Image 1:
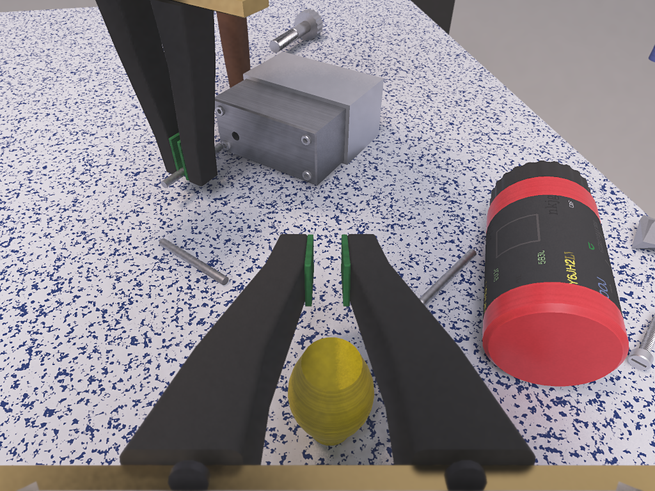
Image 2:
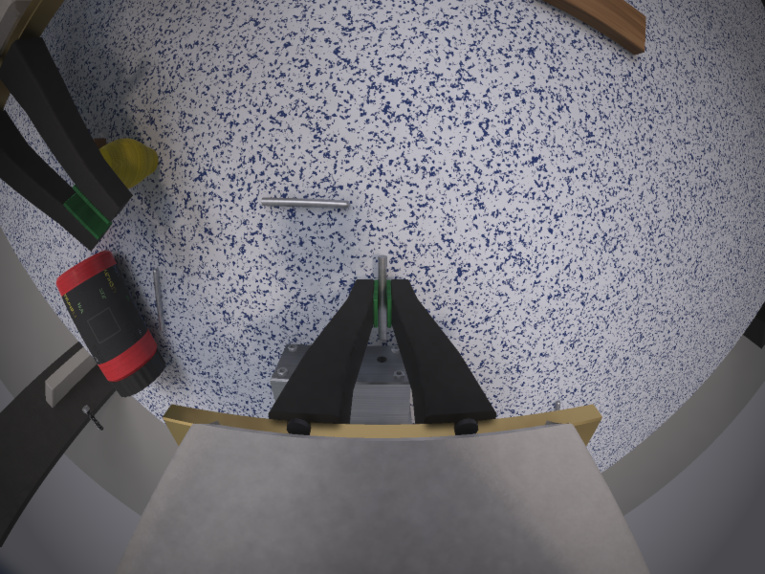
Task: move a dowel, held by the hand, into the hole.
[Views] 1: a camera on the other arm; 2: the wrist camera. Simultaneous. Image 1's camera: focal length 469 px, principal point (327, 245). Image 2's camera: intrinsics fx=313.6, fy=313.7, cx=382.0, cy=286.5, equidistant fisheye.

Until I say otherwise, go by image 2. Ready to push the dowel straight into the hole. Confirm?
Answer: Yes. It's lined up and straight, so slide it straight in.
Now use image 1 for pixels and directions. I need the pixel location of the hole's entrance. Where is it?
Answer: (235, 136)
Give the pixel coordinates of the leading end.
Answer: (221, 145)
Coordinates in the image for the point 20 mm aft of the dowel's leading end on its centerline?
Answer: (196, 162)
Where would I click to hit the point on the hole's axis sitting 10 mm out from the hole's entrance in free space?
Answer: (224, 144)
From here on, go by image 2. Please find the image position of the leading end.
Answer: (382, 340)
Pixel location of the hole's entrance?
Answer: (382, 359)
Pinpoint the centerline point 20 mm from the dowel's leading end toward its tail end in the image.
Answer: (382, 304)
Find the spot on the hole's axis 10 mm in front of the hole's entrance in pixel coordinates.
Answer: (381, 343)
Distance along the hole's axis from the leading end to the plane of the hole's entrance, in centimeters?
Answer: 1.16 cm
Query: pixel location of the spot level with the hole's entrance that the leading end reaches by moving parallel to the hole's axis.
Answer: (382, 359)
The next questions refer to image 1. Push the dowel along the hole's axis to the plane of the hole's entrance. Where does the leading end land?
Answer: (235, 136)
